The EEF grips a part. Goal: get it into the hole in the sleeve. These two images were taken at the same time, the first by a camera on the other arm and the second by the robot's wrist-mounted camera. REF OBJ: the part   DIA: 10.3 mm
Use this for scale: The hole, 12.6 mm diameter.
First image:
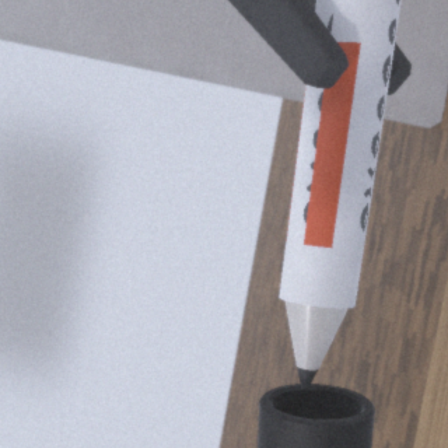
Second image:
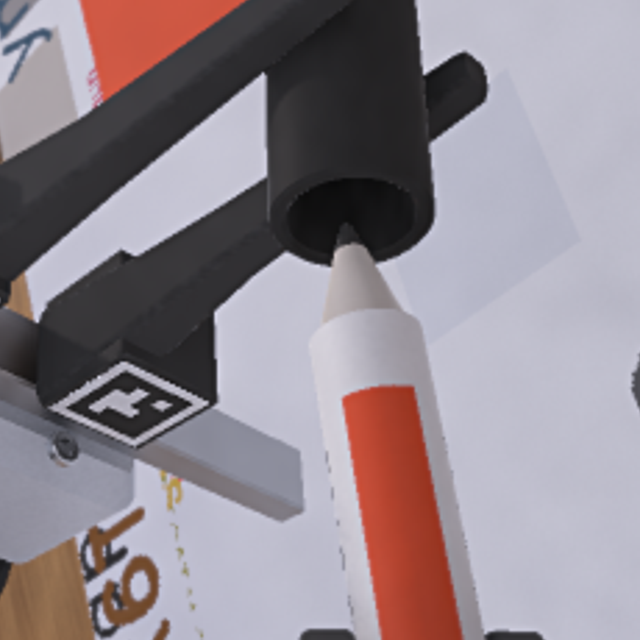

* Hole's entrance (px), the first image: (316, 401)
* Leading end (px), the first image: (304, 388)
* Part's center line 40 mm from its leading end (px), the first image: (345, 90)
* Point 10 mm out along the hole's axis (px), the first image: (320, 333)
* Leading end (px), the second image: (345, 226)
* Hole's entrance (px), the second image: (351, 221)
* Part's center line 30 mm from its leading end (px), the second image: (397, 514)
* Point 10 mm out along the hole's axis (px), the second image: (356, 308)
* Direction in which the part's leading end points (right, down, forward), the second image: [-0.09, -0.88, 0.47]
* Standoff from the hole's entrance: 1.7 mm
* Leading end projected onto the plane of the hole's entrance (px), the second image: (344, 211)
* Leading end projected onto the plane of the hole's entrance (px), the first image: (304, 399)
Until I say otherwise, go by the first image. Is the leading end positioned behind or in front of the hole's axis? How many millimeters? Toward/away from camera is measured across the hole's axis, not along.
Behind, 0.3 mm
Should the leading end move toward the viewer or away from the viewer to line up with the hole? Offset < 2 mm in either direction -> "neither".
neither
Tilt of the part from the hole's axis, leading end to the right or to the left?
Left
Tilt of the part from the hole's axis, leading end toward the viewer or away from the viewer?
Toward
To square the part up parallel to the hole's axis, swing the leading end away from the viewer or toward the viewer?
Away
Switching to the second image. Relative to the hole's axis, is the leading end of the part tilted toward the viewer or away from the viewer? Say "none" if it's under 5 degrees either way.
none
